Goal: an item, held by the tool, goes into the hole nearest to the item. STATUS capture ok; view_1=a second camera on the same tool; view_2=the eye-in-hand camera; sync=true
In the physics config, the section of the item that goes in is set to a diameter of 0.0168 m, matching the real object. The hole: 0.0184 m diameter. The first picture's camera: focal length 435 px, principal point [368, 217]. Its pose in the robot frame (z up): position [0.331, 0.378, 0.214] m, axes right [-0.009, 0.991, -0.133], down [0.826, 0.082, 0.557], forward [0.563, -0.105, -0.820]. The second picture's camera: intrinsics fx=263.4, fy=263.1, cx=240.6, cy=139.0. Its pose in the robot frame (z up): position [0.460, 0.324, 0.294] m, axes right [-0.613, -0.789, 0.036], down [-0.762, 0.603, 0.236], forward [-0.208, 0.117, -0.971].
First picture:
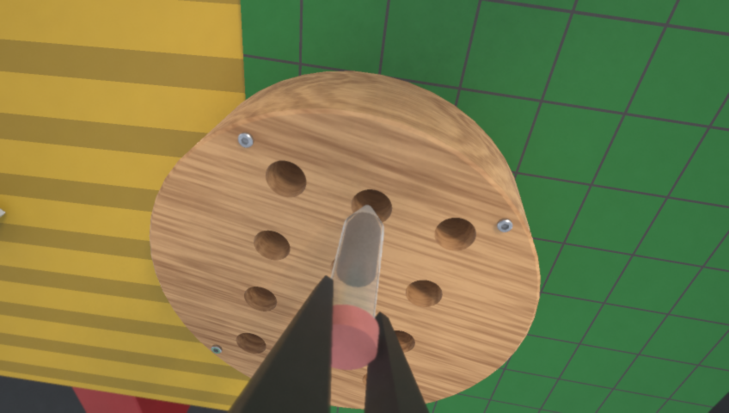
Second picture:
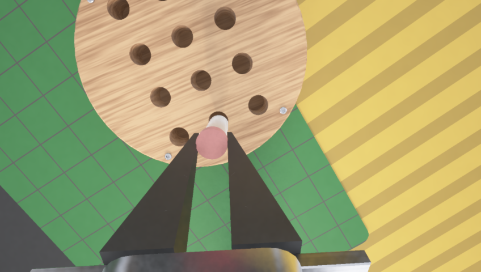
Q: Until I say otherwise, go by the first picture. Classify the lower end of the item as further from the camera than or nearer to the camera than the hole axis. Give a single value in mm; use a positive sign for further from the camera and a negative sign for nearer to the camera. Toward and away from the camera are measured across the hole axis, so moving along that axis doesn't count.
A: -0.6
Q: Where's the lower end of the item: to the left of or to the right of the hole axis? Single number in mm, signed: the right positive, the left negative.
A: -1.6
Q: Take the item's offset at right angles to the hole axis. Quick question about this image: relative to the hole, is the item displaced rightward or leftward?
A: It's displaced leftward.
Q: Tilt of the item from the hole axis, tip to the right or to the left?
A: left
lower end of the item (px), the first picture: [367, 209]
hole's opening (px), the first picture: [371, 207]
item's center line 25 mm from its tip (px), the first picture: [361, 244]
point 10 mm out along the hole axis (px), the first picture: [368, 220]
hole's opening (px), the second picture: [218, 121]
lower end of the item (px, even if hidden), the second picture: [220, 121]
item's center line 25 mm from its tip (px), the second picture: [217, 127]
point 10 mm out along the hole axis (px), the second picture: [217, 123]
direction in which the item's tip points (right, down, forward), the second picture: [-0.01, -0.26, 0.97]
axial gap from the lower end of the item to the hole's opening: 3.0 mm
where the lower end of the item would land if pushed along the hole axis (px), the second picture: [220, 120]
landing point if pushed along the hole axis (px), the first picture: [368, 205]
